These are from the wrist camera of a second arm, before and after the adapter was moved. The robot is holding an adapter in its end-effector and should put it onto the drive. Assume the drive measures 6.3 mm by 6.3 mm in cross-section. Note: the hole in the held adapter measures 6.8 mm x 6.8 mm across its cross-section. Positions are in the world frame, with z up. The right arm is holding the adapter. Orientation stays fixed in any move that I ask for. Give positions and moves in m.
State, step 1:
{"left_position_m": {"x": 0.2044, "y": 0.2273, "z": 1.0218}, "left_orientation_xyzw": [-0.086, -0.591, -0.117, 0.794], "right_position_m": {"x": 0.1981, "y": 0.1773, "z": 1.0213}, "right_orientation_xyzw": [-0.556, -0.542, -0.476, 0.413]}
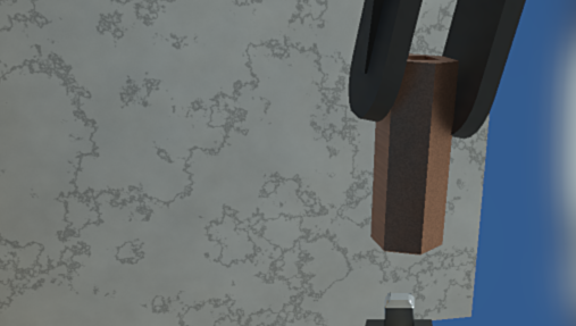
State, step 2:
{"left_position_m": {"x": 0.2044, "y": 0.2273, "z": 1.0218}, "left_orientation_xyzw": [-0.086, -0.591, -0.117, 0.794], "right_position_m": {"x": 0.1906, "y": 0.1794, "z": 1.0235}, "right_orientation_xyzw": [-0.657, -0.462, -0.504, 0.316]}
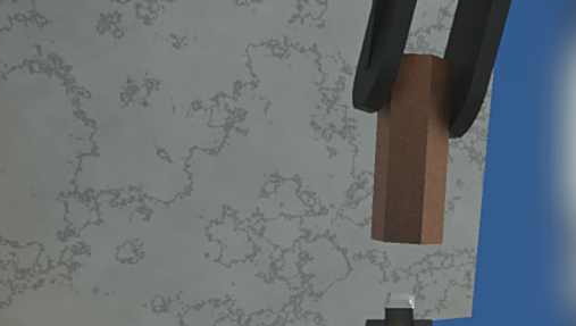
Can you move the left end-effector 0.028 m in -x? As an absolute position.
{"x": 0.1764, "y": 0.2273, "z": 1.0218}

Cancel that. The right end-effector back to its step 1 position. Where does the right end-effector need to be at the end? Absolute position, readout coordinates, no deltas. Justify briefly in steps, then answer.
Now at {"x": 0.1906, "y": 0.1794, "z": 1.0235}
Move by {"x": 0.0075, "y": -0.0021, "z": -0.0022}
x: 0.1906 + 0.0075 = 0.1981
y: 0.1794 - 0.0021 = 0.1773
z: 1.0235 - 0.0022 = 1.0213
Final answer: {"x": 0.1981, "y": 0.1773, "z": 1.0213}

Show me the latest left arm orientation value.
[-0.086, -0.591, -0.117, 0.794]
